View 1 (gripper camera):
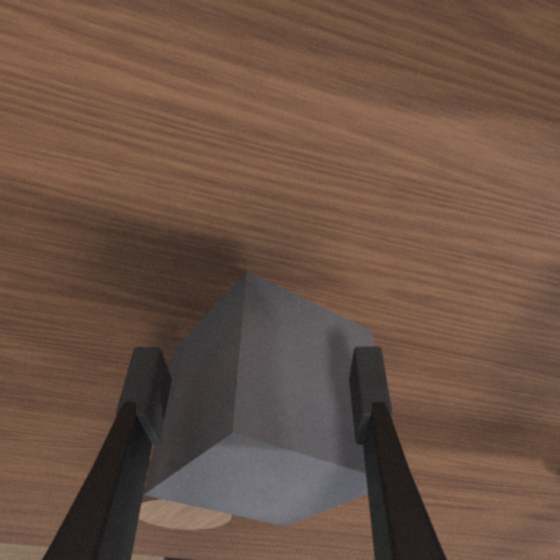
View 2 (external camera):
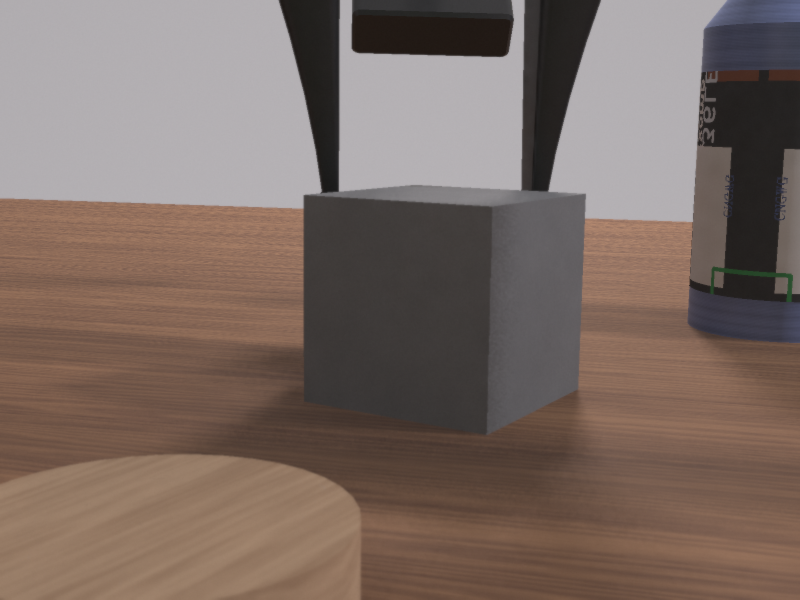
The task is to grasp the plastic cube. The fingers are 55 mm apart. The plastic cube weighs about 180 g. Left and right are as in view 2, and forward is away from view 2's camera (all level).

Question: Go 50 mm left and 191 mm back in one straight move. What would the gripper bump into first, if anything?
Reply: The plastic cube
